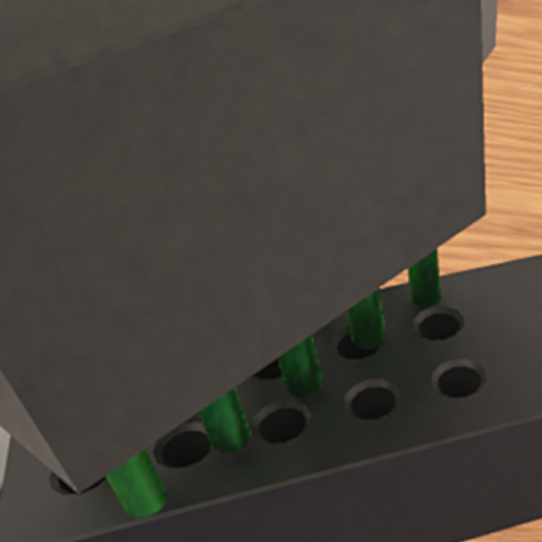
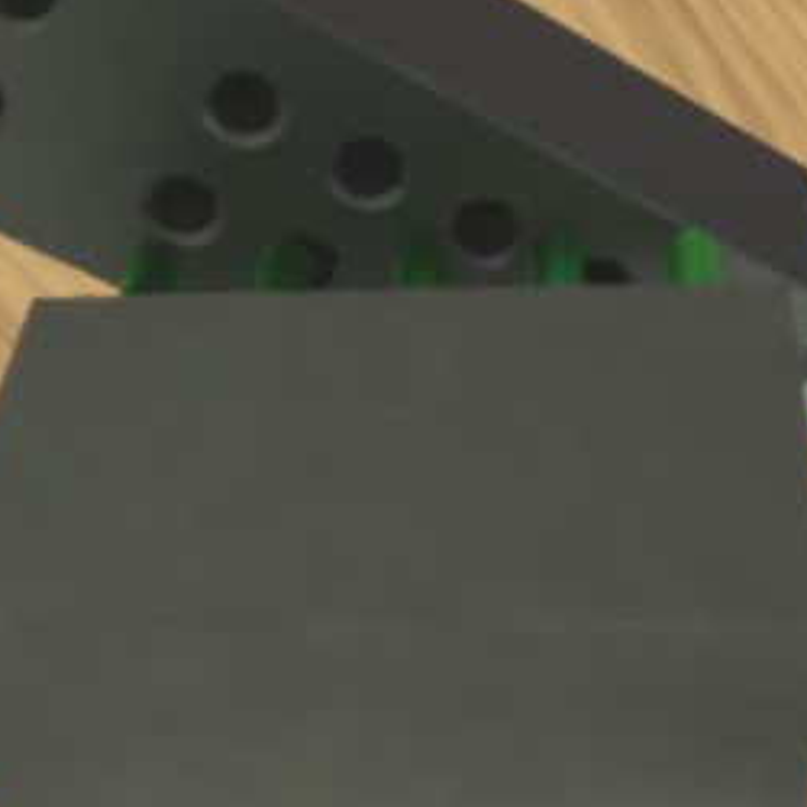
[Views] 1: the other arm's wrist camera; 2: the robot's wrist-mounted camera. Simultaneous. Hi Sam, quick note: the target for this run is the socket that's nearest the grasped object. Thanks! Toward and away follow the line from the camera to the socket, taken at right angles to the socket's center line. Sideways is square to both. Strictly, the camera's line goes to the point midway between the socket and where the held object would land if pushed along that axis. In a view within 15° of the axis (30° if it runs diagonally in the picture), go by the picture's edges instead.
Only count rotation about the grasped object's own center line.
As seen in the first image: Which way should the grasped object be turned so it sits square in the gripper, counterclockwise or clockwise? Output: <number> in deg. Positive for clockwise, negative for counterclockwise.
2
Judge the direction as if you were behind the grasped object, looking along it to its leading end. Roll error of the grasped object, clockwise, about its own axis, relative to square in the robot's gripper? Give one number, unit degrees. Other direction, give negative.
-2
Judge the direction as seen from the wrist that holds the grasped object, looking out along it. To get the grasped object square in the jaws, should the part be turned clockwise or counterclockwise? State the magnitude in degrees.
Clockwise, 2°
